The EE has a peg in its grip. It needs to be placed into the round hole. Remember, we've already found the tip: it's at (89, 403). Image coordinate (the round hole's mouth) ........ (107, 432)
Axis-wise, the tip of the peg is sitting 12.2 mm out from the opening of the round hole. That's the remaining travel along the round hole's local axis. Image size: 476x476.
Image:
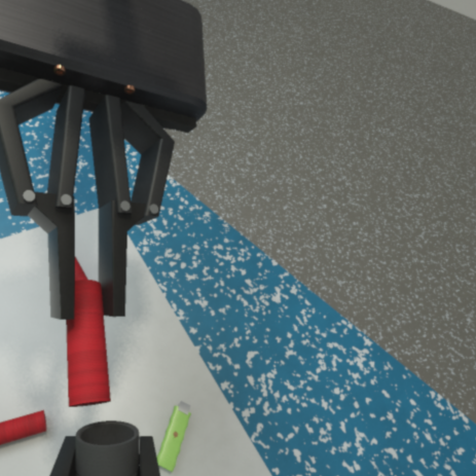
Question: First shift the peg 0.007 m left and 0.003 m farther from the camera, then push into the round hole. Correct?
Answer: Not yet. That move goes the wrong way. Tilt the peg's tail end 4 deg right and 21 deg closer to the camera, pivoting on its tip. Shift the peg 0.007 m right and 0.003 m farther from the camera. Then slide it straight in.
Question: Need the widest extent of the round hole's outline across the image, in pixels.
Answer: 54 px
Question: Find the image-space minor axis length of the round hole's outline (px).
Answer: 22 px
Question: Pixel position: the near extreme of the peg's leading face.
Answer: (88, 402)
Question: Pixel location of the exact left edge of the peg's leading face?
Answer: (68, 406)
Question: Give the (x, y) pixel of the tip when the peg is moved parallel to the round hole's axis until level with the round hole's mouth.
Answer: (90, 436)
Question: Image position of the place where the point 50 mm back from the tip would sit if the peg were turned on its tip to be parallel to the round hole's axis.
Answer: (89, 278)
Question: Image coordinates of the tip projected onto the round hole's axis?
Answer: (107, 400)
